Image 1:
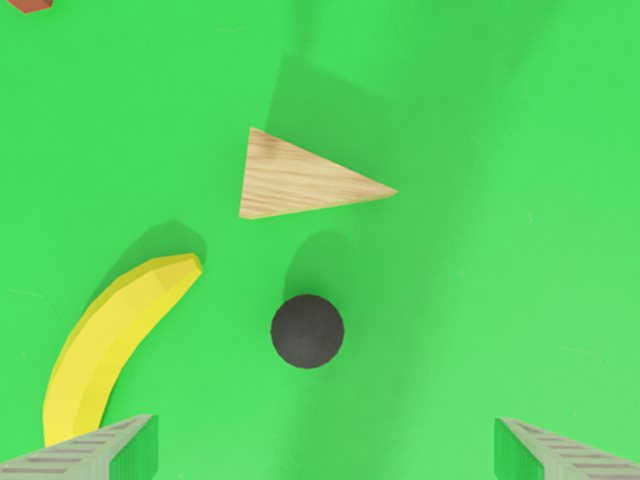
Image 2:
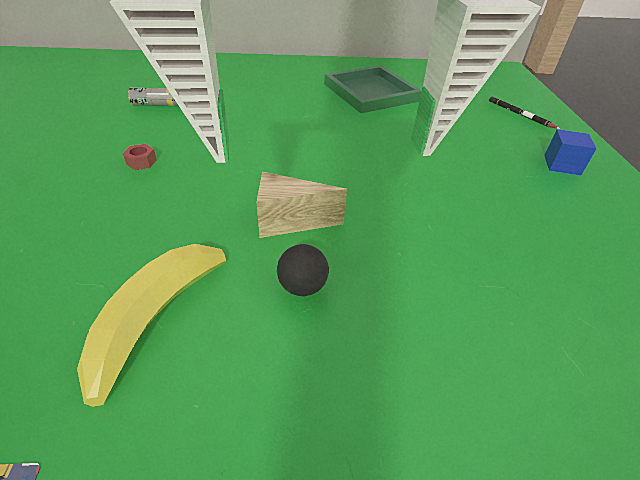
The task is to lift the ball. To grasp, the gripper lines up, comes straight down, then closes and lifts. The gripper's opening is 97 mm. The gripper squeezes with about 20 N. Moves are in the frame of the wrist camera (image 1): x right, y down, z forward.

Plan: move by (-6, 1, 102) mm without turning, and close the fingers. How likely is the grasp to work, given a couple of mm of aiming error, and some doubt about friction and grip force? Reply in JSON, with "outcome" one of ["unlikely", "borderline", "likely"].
{"outcome": "borderline"}
